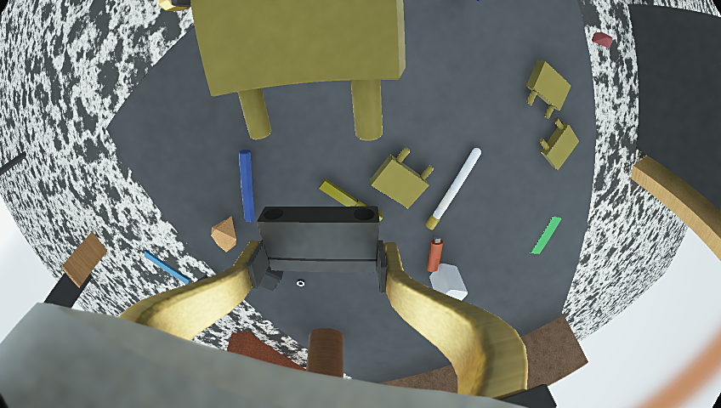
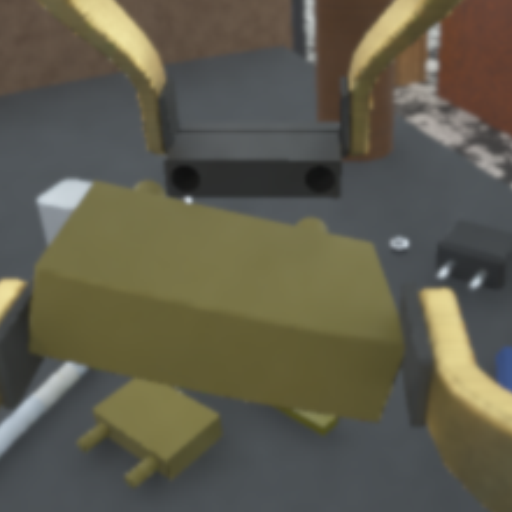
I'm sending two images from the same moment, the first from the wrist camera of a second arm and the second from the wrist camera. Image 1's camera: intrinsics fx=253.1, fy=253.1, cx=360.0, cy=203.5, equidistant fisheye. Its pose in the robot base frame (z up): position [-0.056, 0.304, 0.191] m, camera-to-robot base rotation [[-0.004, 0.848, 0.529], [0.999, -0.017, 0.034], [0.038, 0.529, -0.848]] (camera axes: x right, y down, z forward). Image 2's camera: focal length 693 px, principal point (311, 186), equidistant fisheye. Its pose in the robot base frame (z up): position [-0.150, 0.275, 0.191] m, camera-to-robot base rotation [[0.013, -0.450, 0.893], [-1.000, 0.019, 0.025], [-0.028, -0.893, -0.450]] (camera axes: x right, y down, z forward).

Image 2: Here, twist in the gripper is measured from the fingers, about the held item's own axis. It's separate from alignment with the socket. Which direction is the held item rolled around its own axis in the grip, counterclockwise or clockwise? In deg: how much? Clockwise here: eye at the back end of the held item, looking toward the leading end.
Clockwise, 14.8 degrees

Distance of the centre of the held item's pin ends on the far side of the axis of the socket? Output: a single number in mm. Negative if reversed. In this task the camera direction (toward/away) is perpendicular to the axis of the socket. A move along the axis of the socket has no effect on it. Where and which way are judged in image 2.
-6.8

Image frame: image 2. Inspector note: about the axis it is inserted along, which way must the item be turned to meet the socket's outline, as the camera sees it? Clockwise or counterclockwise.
counterclockwise

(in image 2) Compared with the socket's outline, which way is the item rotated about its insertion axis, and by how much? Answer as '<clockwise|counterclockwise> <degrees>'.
clockwise 15.1

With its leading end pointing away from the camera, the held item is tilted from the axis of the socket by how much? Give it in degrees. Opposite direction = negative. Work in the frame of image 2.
+9.1
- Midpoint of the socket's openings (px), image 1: (317, 214)
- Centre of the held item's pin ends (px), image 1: (309, 134)
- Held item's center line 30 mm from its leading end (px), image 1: (290, 16)
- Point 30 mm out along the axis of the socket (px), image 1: (310, 124)
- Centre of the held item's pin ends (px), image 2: (230, 214)
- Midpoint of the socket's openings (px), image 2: (252, 179)
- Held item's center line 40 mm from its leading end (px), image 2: (217, 322)
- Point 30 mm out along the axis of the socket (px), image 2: (238, 249)
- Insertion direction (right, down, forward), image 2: [0.01, -0.46, 0.89]
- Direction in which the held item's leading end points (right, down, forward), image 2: [-0.07, -0.32, 0.94]
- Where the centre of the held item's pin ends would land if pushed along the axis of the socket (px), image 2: (245, 149)
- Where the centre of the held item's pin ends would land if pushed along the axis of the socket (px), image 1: (318, 227)
